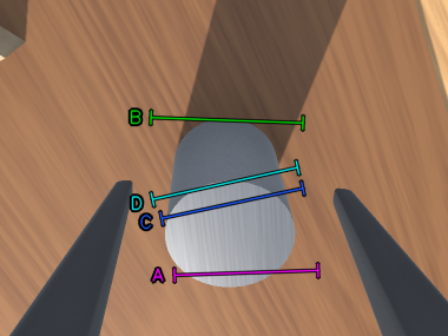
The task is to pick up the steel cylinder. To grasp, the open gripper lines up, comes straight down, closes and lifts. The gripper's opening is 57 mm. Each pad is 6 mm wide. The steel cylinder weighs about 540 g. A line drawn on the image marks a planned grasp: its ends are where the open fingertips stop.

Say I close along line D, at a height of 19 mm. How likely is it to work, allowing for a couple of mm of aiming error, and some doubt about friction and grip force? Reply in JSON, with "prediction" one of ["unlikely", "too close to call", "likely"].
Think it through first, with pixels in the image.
Open fingertips: (152, 199) and (297, 167)
Way in: clear.
The fingers overlap it by 30 mm from their tips.
Width at the pads: 42 mm
Once gripped, the pads press on it head-on.
Weight: about 540 g
Center of mass: (227, 196), 3 mm horizontally from the middle of where it's gripped
The pads can hold that.
Answer: {"prediction": "likely"}
